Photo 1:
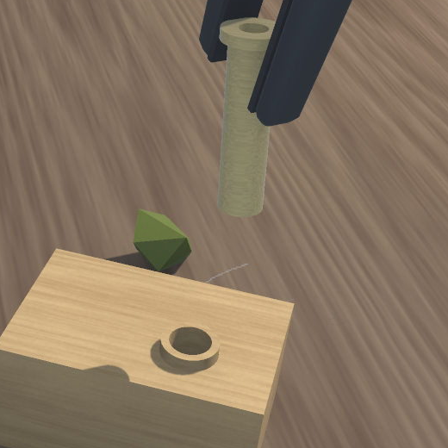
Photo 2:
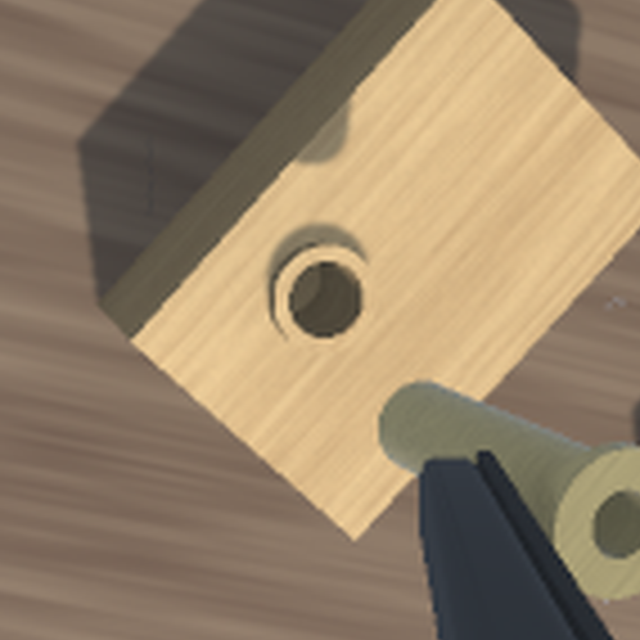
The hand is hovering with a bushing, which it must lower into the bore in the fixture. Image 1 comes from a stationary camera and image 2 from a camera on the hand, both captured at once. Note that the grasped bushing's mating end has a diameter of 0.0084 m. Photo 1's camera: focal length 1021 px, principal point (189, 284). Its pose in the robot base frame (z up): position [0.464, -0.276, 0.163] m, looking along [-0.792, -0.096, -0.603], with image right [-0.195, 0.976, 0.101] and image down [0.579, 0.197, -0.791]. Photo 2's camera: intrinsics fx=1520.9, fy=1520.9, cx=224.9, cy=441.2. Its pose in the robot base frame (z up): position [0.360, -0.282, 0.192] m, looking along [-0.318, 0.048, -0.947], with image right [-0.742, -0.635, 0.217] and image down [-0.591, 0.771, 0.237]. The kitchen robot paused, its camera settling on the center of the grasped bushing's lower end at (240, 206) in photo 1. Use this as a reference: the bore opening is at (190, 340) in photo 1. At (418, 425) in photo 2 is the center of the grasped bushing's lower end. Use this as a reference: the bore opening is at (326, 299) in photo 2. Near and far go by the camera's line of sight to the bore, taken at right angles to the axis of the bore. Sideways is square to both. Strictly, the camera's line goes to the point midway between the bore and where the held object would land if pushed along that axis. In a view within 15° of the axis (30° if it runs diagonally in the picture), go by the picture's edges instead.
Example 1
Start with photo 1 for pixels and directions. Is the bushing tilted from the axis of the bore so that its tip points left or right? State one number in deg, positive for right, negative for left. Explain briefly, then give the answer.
Tip at (240, 206)
30 mm back along its center line: (251, 50)
If it were straight, that would be at (263, 57)
The difference has a component of 12.1 px left
At about 5.89 px/mm, that's 12.1 / 5.89 = 2.1 mm
Its back end leans asin(2.1 / 30) = 4° that way, so its tip points right
So: 4
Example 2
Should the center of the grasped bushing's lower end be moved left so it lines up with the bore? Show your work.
Tip at (240, 206), bore at (190, 340)
Gap along the axis ≈ 30.5 mm
Pushed straight in, it lands at (220, 331)
Its miss has a component of 28.4 px right
Scale that way ≈ 4.93 px/mm
Offset = 28.4 / 4.93 = 5.8 mm
So: yes
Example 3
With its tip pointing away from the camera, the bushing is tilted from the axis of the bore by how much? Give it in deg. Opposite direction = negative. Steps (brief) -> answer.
If it were straight, the bushing would be seen about 58° from end-on
It's seen about 62° from end-on
Its back end leans 62 - 58 = 4° away from the camera, so its tip points towards the camera
So: -4
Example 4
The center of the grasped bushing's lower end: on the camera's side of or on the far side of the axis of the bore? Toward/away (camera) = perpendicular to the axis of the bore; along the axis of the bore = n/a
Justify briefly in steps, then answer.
Photo 1: tip at (240, 206), bore at (190, 340)
Photo 2: tip at (418, 425), bore at (326, 299)
Let g be the gap along the axis, d the offset away from photo 1's camera, and s the offset to the right in photo 1
s ≈ 5.8 mm
In photo 1 it looks 26.0 mm out along the axis: 0.76 g + 0.65 d - 0.01 s = 26.0
In photo 2 it looks 13.1 mm out along the axis: 0.32 g + 0.94 d - 0.11 s = 13.1
Solving: g = 30.7 mm, d = 4.2 mm
So: far side
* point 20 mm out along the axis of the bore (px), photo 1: (201, 260)
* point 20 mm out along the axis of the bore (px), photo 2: (383, 330)
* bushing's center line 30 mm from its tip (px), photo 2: (593, 510)
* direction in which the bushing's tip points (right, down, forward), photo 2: [-0.32, -0.22, 0.92]
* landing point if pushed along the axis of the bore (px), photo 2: (327, 363)
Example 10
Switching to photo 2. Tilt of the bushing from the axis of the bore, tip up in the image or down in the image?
down
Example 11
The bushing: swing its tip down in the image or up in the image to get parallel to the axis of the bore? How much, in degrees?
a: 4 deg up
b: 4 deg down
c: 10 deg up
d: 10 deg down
a
